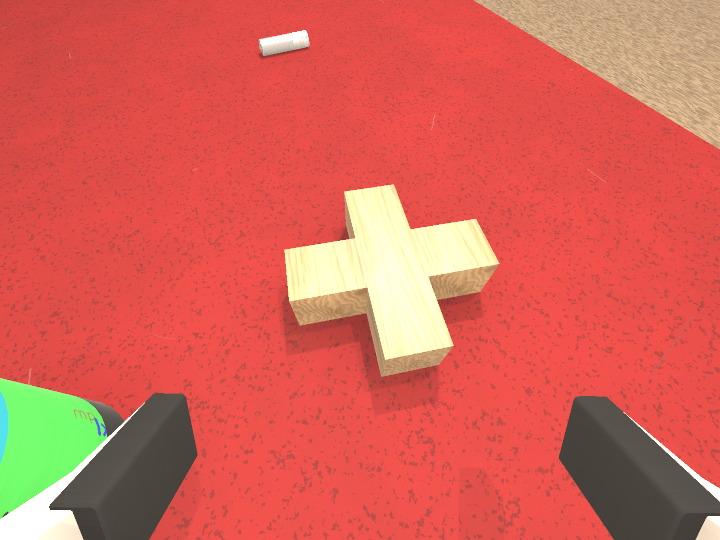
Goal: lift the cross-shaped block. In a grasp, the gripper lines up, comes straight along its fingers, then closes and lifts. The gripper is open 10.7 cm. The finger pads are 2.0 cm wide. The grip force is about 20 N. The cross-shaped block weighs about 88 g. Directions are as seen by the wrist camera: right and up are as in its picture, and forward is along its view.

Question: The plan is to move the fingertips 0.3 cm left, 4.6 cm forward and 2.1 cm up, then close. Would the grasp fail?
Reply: No.

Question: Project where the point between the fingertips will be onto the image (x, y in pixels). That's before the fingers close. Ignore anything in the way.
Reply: (364, 326)

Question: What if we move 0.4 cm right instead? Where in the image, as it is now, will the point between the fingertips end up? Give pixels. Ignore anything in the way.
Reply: (392, 426)
